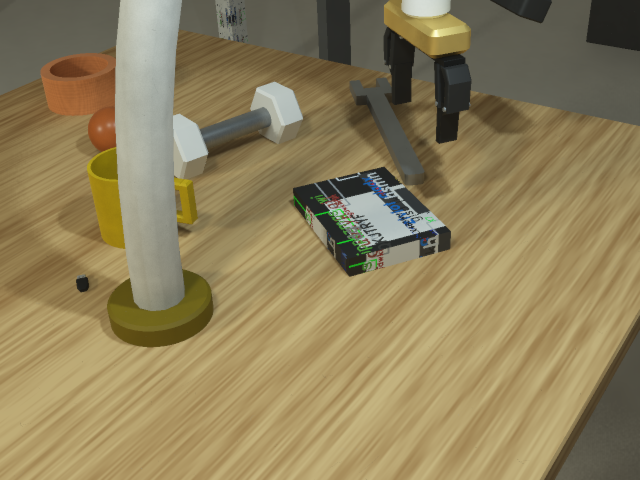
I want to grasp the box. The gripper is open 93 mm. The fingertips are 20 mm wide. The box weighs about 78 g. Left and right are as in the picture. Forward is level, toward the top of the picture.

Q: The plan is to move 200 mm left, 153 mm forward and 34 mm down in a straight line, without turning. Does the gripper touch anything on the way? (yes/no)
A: yes
